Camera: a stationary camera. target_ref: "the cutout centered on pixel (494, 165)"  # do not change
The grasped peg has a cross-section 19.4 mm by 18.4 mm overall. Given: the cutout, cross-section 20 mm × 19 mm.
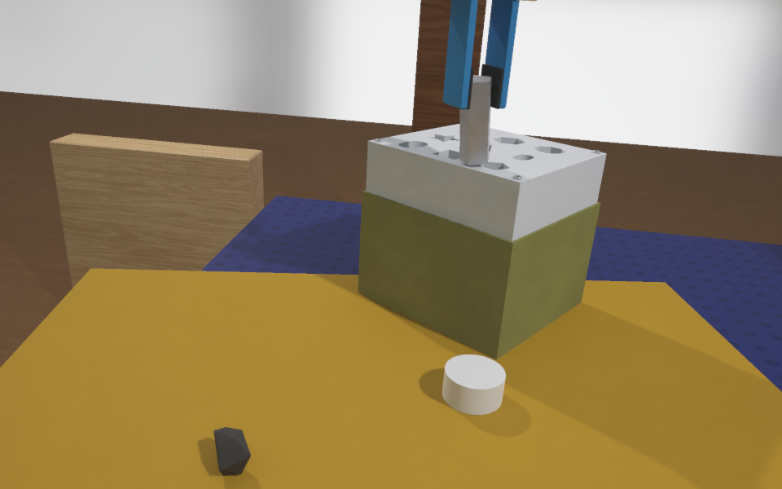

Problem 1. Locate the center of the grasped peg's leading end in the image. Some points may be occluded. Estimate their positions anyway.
x=475, y=160
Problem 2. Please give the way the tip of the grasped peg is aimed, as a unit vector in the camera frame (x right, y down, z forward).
[0.04, 0.88, 0.48]
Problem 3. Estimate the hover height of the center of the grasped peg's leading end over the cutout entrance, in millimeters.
2.9 mm
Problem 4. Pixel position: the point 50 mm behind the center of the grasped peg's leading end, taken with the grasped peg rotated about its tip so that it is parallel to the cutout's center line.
x=484, y=80
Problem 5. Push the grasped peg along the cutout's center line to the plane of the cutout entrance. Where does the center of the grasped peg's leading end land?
x=474, y=164
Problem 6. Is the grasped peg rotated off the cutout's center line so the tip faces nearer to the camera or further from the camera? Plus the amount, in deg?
further, 7°
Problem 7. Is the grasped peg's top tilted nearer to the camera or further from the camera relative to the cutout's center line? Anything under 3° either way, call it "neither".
nearer
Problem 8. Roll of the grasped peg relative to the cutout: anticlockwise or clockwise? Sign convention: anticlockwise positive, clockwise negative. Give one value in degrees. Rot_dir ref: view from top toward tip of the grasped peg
-25
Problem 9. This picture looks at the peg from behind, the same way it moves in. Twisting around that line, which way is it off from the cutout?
Clockwise.
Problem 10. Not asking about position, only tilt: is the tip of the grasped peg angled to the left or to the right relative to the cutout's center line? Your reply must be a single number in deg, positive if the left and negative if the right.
-5
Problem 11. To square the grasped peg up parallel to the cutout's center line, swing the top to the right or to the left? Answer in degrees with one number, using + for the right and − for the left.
5
